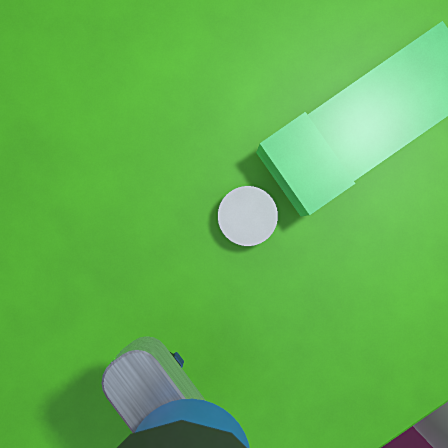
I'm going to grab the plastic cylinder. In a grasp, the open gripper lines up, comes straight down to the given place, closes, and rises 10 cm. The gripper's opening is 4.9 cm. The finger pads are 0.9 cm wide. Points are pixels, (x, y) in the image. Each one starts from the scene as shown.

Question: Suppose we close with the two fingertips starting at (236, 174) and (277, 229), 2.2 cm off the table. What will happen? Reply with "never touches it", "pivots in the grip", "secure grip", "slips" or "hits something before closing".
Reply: never touches it

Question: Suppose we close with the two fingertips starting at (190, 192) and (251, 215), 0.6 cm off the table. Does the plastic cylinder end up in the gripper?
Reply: No

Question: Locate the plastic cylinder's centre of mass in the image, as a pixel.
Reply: (247, 216)

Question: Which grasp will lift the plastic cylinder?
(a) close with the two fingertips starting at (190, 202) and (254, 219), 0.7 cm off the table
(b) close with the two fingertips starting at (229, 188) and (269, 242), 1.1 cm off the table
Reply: (b)
